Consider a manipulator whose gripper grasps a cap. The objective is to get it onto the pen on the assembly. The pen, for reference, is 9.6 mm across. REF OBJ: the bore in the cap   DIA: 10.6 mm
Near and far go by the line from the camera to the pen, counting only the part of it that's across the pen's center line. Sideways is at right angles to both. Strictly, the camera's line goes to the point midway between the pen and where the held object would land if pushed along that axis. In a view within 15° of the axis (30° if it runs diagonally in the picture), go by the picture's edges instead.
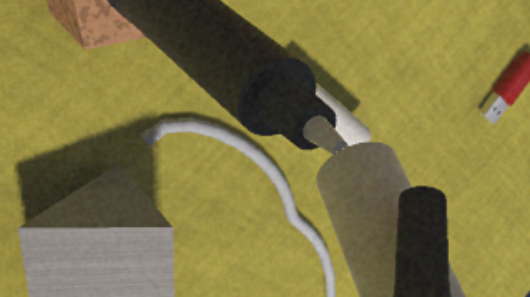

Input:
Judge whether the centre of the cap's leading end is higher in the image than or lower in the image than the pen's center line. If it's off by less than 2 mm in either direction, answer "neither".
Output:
neither

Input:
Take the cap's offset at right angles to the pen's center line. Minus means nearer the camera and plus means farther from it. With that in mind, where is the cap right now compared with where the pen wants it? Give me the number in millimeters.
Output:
+1.1 mm

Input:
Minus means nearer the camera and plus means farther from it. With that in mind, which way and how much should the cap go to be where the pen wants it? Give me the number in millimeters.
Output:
-1.1 mm

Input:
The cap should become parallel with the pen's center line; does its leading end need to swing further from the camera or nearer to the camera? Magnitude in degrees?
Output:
0 degrees

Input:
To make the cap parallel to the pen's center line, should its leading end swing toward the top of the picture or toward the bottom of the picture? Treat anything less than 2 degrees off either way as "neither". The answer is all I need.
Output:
down

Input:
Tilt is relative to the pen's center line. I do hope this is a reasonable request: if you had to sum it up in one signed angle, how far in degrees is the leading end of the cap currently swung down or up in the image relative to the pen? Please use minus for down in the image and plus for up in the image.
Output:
+21°
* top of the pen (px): (340, 148)
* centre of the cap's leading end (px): (356, 169)
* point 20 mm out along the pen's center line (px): (421, 215)
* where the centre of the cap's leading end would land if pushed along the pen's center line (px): (340, 155)
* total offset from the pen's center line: 1.4 mm
